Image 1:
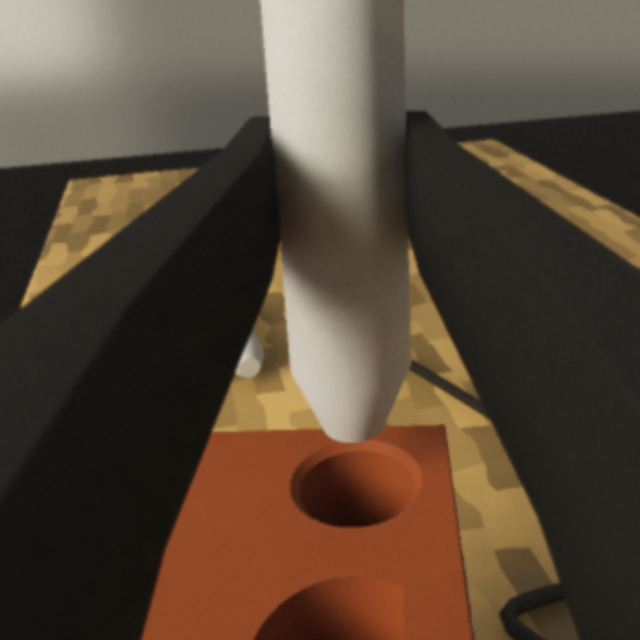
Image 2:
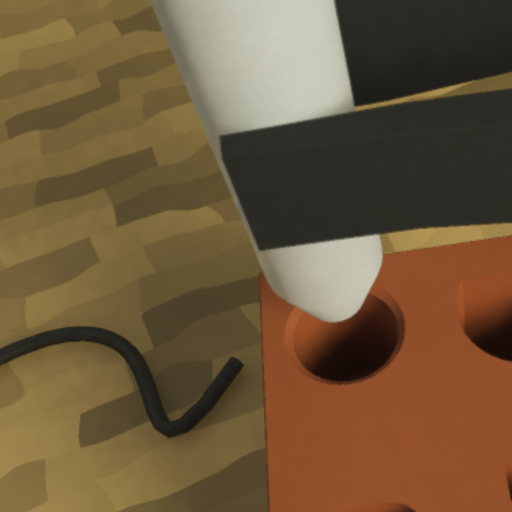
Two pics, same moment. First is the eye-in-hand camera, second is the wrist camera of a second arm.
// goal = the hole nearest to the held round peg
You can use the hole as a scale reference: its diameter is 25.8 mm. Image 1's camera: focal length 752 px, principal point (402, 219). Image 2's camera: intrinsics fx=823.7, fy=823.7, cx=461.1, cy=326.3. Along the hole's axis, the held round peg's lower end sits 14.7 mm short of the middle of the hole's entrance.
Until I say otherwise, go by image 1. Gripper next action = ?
It's lined up and straight, so slide it straight in.
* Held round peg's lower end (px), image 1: (354, 423)
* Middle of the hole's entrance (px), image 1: (356, 480)
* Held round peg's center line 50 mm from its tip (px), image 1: (343, 203)
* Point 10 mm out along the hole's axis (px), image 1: (354, 442)
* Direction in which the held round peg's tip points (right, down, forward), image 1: [0.02, 0.94, 0.33]
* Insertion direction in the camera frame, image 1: [0.02, 0.94, 0.33]
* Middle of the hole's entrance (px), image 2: (344, 330)
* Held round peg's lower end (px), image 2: (334, 297)
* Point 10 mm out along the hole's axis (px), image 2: (338, 308)
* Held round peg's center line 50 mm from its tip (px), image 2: (287, 140)
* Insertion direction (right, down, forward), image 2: [0.03, 0.52, 0.86]
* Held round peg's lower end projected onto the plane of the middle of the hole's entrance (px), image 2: (344, 330)
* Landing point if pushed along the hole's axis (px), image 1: (357, 480)
